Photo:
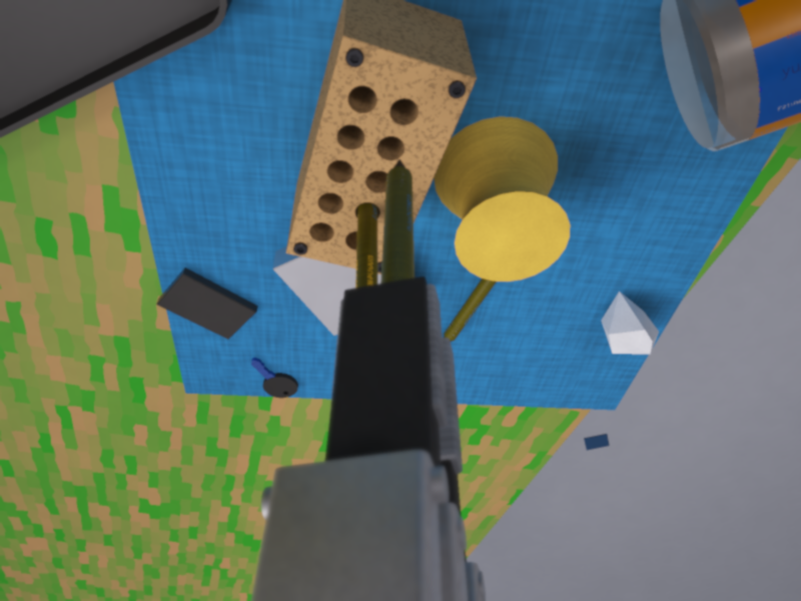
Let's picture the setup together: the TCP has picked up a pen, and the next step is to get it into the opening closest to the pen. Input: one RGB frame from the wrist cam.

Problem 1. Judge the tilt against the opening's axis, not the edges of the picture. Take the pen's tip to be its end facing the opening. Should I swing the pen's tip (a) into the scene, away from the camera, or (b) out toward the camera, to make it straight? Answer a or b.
b

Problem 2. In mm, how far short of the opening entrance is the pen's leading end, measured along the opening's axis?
28.4 mm

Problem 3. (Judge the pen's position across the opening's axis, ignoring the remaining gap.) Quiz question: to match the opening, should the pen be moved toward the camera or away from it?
Toward it

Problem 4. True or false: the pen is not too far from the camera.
False

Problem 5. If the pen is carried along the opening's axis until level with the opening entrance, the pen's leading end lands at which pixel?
(397, 118)

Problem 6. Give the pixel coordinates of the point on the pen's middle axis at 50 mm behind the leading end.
(398, 238)

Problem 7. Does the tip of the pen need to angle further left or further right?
Further left

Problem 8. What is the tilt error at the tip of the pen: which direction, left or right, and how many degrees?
Right, 2°

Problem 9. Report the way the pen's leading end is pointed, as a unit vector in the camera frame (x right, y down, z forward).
[0.01, -0.61, 0.79]

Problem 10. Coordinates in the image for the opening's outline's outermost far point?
(404, 125)

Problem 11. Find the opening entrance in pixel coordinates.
(404, 112)

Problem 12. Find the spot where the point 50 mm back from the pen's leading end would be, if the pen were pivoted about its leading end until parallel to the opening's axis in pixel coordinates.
(405, 257)

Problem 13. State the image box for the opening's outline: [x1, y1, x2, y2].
[389, 98, 418, 125]

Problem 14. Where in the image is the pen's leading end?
(399, 160)

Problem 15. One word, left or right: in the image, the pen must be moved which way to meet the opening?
right

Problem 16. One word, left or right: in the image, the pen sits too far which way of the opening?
left

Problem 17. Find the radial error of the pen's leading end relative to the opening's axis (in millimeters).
3.6 mm
